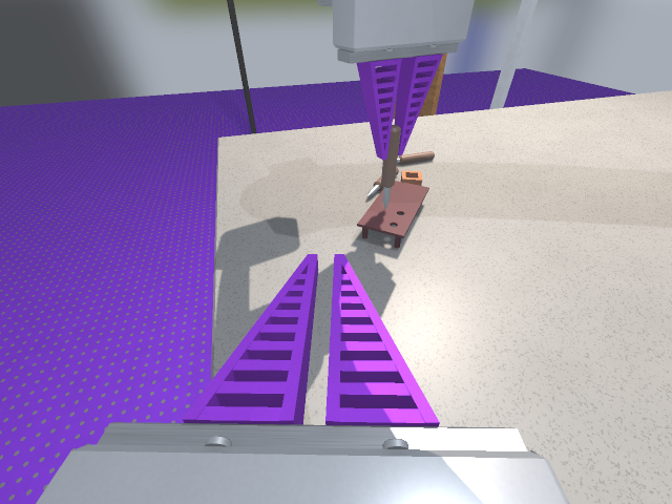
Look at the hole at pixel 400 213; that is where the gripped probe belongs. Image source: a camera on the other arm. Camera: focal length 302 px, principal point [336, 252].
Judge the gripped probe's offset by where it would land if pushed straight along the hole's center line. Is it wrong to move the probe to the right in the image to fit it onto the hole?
No
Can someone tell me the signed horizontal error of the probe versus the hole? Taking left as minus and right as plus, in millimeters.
-14 mm
